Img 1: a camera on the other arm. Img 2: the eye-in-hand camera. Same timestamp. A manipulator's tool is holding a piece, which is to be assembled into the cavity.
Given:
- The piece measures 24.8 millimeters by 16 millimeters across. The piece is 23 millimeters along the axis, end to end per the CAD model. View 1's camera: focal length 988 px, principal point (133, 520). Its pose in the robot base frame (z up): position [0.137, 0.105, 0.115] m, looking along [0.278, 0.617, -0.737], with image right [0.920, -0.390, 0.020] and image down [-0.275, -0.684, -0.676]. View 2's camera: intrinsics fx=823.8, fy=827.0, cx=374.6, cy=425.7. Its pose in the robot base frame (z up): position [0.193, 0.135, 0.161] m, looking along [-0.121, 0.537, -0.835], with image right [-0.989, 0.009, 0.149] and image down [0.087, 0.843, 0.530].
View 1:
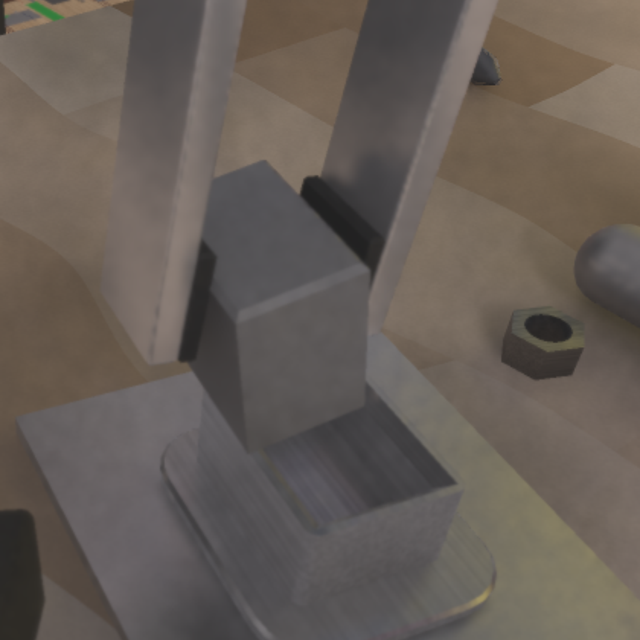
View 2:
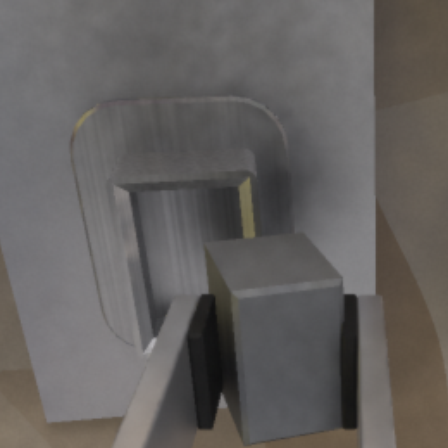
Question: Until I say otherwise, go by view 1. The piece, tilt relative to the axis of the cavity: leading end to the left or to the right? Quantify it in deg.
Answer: right, 9°
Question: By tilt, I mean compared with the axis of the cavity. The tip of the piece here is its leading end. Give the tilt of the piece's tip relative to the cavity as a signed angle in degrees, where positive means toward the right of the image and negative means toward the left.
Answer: +9°
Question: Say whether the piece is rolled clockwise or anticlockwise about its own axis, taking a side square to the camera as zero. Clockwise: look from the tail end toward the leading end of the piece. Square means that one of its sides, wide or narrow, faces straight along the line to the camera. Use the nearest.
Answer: anticlockwise
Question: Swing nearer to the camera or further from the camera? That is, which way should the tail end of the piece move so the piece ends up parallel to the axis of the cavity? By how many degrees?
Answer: further, 7°
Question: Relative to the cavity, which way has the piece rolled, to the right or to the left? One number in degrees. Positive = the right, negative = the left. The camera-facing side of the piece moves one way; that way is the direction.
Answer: -1
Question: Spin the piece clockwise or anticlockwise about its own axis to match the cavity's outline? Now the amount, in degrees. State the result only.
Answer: anticlockwise, 1°
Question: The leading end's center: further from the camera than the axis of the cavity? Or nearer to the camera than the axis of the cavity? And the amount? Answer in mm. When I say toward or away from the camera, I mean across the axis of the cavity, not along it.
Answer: nearer, 3.9 mm
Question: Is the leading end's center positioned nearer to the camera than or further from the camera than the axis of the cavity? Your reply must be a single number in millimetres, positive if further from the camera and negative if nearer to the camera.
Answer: -3.9
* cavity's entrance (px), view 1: (328, 432)
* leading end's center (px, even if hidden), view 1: (261, 373)
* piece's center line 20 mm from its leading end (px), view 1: (253, 249)
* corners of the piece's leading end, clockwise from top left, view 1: (177, 341), (271, 303), (355, 408), (251, 451)
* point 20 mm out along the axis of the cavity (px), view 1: (354, 315)
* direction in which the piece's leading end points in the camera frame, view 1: [0.15, 0.60, 0.79]
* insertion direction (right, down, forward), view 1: [-0.02, 0.68, 0.74]
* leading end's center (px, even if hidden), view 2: (258, 308)
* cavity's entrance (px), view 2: (193, 269)
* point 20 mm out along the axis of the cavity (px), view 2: (189, 317)
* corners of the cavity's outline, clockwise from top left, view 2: (127, 195), (238, 190), (252, 335), (152, 342)
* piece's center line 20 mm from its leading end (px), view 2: (288, 359)
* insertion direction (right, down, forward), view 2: [-0.15, -0.53, 0.83]
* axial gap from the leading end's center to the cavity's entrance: 11.6 mm
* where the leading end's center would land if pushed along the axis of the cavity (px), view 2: (256, 281)
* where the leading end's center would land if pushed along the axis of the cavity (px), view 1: (252, 438)
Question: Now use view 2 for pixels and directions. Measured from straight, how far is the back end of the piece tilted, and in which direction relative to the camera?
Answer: 2°, toward the camera
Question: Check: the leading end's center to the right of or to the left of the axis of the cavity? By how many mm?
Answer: right, 10.9 mm
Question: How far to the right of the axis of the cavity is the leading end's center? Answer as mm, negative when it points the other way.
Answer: 10.9
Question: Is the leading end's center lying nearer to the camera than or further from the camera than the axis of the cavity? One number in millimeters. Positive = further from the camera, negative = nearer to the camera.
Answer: 1.7
